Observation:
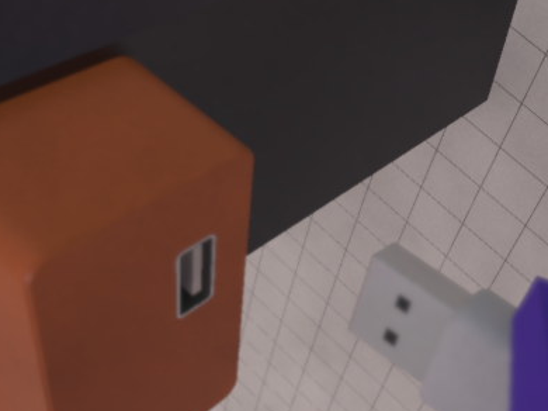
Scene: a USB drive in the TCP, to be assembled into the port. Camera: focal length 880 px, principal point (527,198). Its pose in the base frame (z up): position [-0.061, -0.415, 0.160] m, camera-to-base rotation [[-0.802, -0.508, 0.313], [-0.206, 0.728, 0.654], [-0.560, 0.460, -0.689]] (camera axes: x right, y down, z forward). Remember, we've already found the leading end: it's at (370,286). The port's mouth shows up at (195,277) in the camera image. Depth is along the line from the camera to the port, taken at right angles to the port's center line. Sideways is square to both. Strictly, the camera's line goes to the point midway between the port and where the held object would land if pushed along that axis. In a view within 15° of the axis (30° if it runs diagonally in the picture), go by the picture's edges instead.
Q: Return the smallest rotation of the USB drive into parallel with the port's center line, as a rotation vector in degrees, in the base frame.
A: [0, 3, -2]
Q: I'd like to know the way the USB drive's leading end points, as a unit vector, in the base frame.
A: [1.00, -0.04, 0.05]
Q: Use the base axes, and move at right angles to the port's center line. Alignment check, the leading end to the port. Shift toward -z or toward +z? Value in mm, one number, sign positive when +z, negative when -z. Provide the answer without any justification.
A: 6.3
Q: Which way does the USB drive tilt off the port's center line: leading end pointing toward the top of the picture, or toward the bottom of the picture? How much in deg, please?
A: Down, 3°
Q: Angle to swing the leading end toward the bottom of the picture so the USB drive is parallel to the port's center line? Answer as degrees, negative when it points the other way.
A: -3
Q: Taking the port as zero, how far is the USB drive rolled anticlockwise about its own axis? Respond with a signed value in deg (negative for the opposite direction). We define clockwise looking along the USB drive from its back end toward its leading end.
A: -12
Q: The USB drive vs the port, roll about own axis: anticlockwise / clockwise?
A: Clockwise
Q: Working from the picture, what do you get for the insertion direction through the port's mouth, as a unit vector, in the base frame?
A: [1.00, -0.07, 0.00]
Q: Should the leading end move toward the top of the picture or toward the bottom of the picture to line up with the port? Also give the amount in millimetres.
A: Down, 12.6 mm
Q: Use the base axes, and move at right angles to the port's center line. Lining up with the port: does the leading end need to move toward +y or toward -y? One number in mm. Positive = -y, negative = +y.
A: -13.9
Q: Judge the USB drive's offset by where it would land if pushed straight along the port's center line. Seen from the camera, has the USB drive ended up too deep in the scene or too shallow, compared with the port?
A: Too shallow
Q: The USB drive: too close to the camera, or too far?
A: Too close
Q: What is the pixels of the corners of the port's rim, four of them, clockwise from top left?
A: (179,255), (212,235), (210,296), (179,316)
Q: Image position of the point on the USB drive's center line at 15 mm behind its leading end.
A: (471,357)
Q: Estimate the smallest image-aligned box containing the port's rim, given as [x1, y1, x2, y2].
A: [179, 235, 212, 316]
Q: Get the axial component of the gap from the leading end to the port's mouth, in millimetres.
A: 22.6 mm
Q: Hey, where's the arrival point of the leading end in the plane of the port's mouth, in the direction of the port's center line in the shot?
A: (238,180)
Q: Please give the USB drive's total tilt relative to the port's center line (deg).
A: 3°
